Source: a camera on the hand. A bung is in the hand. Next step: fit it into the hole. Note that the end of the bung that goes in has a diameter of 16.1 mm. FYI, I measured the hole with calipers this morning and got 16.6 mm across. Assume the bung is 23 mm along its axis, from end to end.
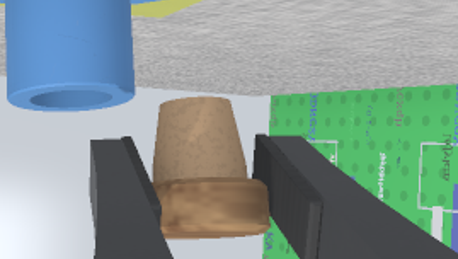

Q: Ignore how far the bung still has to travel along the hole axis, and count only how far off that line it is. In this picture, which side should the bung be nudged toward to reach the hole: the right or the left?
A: It should be nudged toward the left.
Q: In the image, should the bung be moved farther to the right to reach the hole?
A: No
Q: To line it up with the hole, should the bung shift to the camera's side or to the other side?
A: the other side
